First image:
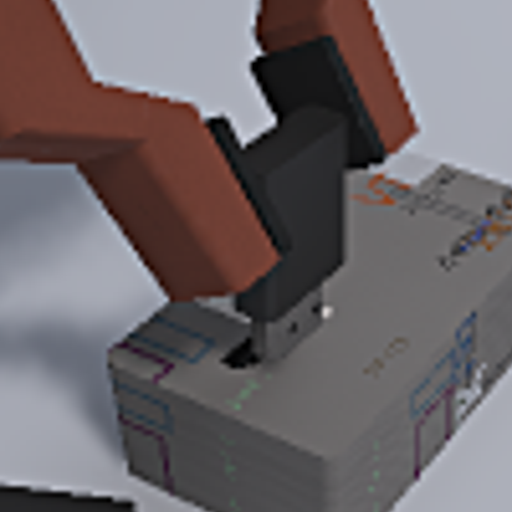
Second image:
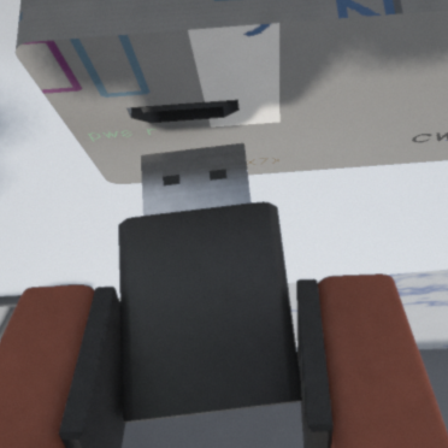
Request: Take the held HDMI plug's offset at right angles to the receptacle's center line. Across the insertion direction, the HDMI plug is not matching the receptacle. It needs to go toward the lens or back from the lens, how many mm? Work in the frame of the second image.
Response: Toward the lens, 5.8 mm.

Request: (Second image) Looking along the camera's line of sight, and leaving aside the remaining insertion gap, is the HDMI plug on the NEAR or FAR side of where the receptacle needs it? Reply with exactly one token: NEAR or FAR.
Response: FAR

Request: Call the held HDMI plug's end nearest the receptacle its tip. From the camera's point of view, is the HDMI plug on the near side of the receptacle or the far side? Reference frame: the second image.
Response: The far side.

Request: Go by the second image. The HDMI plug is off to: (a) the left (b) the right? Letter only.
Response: b

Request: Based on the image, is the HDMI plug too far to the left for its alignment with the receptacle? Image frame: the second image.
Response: No

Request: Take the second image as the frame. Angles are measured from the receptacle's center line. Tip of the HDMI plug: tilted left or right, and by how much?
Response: Left by 3°

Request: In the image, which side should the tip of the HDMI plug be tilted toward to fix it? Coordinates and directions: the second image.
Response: Right
